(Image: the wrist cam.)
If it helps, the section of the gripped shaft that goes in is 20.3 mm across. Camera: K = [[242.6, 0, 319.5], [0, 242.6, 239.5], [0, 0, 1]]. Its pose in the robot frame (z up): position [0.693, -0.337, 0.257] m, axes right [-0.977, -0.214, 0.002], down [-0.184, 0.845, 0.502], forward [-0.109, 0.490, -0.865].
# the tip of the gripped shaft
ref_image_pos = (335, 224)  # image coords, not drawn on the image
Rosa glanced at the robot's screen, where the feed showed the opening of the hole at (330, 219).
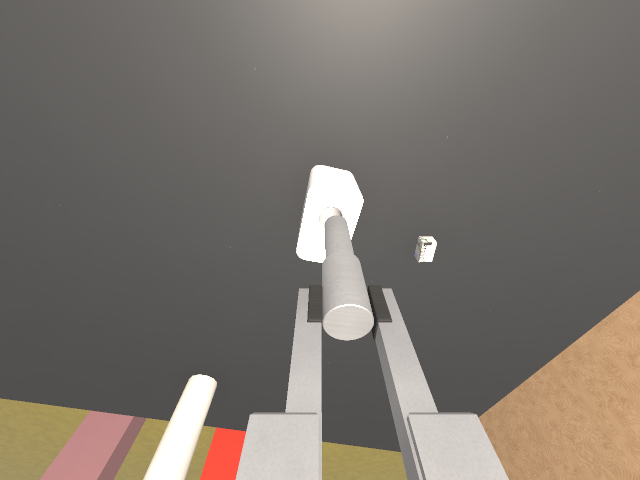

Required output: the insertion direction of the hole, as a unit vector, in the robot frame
[0.00, 0.00, -1.00]

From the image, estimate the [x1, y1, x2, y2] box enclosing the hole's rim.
[318, 208, 342, 230]

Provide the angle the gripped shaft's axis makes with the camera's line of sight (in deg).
27°

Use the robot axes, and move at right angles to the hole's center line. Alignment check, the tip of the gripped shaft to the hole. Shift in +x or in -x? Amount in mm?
+x, 5 mm

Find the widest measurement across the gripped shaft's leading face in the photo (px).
18 px

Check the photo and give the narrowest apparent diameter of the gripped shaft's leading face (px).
16 px

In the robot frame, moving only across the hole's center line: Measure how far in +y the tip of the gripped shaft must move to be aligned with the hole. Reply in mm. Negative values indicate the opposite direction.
-4

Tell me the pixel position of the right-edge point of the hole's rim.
(342, 218)

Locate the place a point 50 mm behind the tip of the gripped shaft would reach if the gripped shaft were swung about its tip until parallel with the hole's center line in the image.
(339, 256)

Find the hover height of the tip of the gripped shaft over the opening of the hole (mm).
0 mm

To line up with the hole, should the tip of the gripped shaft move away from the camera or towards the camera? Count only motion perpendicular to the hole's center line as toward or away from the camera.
towards

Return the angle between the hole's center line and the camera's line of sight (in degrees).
25°

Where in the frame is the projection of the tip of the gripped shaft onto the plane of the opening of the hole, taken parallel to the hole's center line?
(335, 224)

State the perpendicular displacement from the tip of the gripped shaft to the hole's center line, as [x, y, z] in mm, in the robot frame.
[5.5, -3.8, 0.0]

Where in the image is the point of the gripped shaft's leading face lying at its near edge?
(334, 216)

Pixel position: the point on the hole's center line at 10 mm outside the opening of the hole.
(331, 224)

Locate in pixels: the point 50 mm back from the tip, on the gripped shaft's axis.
(339, 256)
